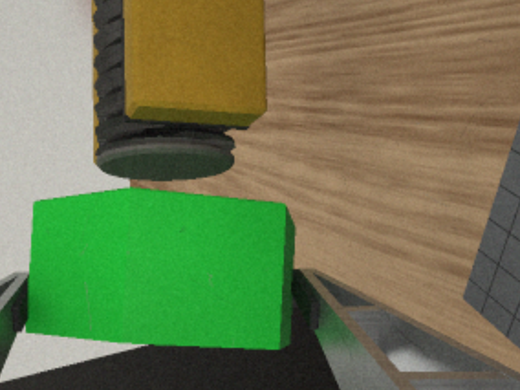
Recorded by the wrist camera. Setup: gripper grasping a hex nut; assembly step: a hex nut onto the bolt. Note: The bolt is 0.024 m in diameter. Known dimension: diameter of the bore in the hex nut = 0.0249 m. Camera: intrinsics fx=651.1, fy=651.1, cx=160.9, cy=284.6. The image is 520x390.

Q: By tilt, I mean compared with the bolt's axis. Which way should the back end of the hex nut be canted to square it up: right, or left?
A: It should be canted right.
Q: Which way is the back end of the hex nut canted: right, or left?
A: It's canted left.
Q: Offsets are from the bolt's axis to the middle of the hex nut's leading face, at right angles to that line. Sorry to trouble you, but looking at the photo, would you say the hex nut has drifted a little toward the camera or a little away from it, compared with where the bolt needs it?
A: toward
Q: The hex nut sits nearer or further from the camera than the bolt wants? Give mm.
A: Nearer, 2 mm.
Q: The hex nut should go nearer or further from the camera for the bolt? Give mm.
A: Further, 2 mm.
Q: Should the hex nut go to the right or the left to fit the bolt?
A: It should go to the left.
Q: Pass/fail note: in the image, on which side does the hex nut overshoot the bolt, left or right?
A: Right
